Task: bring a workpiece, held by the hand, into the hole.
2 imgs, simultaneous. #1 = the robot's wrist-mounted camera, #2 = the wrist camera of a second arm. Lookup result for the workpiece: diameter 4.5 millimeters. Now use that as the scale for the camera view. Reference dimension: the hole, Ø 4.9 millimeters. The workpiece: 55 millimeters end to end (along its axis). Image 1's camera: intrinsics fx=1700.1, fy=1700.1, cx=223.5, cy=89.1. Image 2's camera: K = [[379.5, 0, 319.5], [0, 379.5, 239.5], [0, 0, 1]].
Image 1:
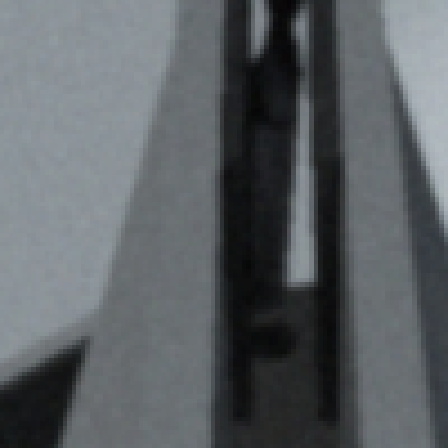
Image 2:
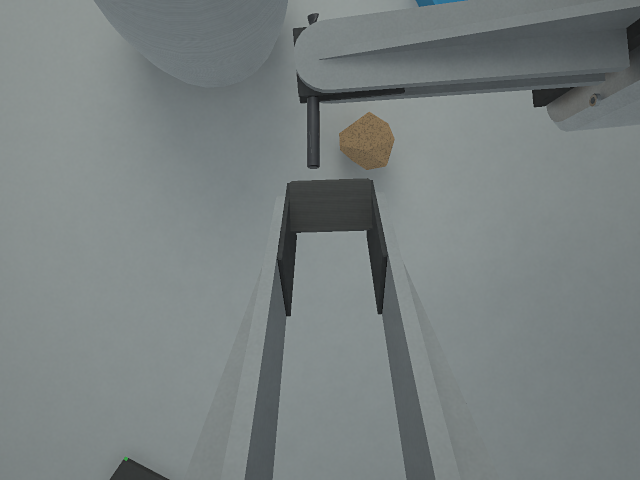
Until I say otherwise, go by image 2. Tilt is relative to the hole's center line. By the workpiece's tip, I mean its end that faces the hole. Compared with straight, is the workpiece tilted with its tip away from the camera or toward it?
It's tilted with its tip toward the camera.
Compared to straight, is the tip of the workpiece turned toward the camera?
Yes
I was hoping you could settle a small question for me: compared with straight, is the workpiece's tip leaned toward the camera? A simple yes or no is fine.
Yes
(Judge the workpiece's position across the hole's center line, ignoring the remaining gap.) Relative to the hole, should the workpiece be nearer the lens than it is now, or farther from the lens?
Farther
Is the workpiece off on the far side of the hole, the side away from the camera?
No
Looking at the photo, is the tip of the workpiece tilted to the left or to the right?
To the left.
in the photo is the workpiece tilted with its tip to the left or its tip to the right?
left
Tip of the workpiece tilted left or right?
Left
